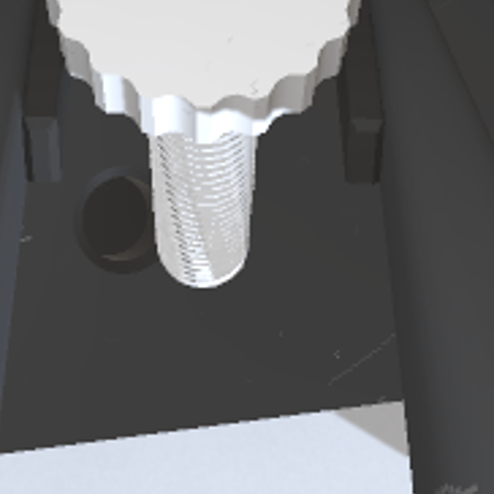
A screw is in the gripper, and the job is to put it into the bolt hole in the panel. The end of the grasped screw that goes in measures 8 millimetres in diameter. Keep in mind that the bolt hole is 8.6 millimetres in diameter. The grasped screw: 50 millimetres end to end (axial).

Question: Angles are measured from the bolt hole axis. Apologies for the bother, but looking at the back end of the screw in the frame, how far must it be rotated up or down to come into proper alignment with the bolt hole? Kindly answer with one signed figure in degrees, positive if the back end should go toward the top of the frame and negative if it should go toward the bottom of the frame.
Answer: -24°

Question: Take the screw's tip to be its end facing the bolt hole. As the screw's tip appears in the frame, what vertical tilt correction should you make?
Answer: Tip tilted up

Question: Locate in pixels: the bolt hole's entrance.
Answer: (125, 219)

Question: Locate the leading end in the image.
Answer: (202, 244)

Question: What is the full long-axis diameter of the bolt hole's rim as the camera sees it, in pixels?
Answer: 85 px

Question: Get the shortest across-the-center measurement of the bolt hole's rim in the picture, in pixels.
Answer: 80 px

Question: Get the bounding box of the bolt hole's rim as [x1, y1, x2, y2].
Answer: [84, 177, 165, 261]

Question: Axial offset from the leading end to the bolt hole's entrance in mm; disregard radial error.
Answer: Unclear from nearly end-on: roughly 30 to 49 mm. A side view would help.

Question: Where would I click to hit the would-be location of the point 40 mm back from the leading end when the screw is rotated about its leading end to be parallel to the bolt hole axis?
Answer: (389, 298)
